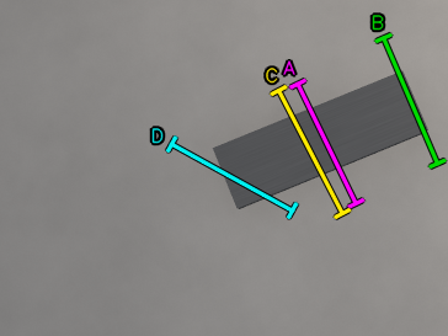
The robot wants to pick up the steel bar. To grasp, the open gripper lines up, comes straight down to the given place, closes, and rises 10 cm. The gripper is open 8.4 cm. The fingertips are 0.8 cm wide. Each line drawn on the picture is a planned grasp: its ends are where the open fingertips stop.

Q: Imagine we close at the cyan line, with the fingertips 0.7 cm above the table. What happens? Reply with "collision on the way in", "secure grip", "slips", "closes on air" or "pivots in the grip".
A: slips
